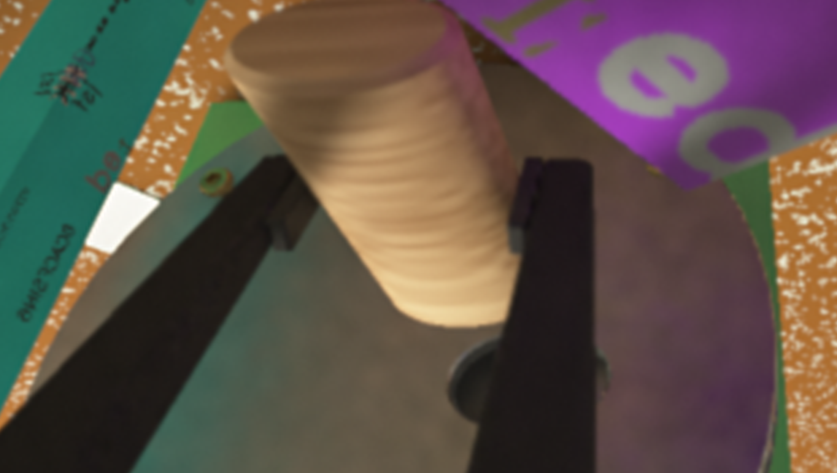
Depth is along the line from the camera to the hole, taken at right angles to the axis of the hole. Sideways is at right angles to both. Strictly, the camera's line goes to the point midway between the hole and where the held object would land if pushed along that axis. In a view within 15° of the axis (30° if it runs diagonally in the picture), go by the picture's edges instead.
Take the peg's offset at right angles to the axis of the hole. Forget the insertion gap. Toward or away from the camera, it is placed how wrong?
Too far away from the camera
